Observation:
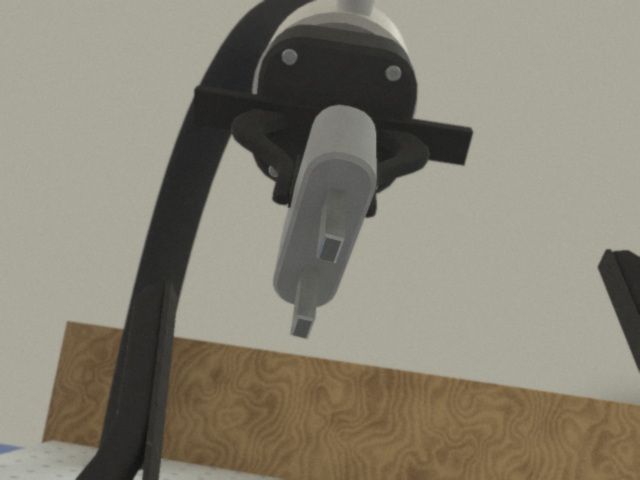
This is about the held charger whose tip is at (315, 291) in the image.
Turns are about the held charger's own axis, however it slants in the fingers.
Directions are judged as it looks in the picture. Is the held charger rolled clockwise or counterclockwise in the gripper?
Clockwise
